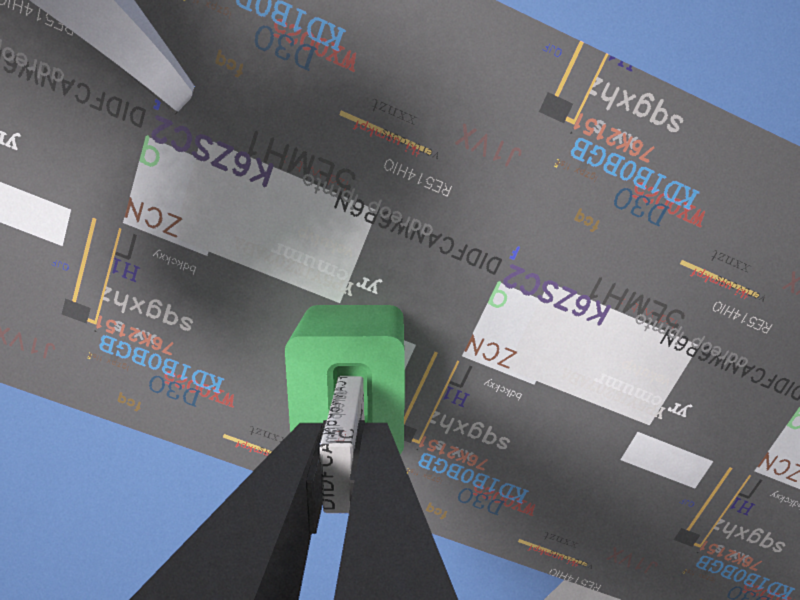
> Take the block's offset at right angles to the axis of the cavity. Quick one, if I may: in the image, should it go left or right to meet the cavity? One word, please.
left
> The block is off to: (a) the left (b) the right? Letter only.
b
